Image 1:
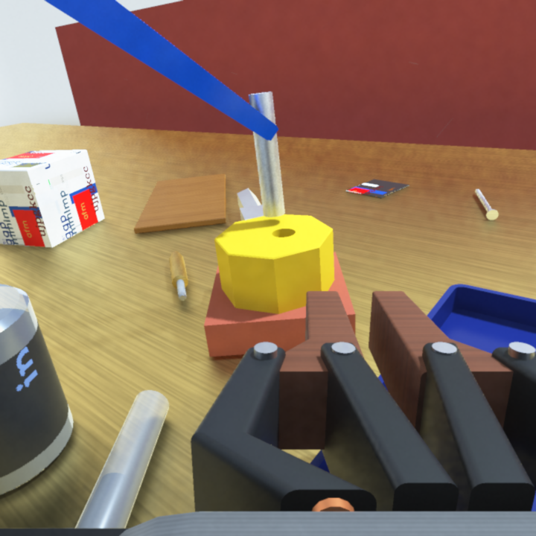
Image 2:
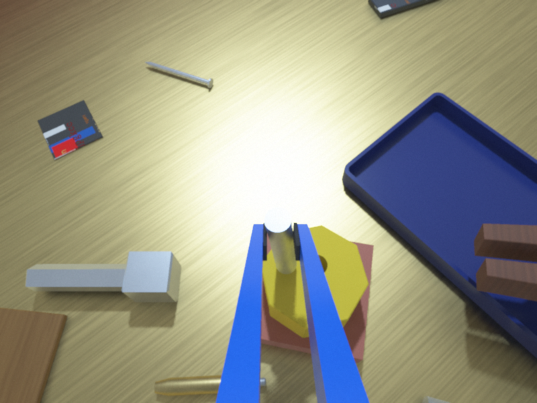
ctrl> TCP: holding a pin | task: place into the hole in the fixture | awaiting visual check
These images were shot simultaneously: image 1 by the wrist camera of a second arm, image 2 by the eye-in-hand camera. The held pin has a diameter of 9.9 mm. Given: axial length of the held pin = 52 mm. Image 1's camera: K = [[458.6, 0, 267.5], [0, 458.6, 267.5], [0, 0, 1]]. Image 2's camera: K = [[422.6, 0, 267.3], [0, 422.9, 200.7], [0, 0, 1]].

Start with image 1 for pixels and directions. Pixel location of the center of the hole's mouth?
(283, 232)
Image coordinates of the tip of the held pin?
(274, 214)
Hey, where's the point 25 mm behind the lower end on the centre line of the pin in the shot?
(267, 159)
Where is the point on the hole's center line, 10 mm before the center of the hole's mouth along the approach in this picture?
(281, 210)
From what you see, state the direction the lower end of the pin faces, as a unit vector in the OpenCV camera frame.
[0.12, 0.92, 0.38]
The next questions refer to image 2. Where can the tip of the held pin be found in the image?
(286, 263)
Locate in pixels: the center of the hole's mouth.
(316, 264)
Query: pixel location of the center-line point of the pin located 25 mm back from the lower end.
(282, 245)
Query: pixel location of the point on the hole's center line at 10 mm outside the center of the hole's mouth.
(318, 257)
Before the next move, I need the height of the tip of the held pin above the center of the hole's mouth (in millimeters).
3.9
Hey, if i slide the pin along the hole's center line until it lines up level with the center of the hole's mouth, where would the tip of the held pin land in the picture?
(286, 266)
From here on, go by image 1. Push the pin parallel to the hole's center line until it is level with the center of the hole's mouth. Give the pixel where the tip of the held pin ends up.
(274, 222)
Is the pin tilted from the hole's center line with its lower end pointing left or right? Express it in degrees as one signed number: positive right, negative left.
1
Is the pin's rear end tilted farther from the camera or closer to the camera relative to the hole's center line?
Farther
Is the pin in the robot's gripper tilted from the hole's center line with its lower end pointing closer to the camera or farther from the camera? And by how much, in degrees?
4° closer
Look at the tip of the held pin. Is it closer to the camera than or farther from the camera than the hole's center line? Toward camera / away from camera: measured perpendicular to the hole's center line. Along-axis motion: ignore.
Farther
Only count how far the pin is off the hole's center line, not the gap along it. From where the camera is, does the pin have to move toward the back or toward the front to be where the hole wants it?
front
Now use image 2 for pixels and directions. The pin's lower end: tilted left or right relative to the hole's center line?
Right
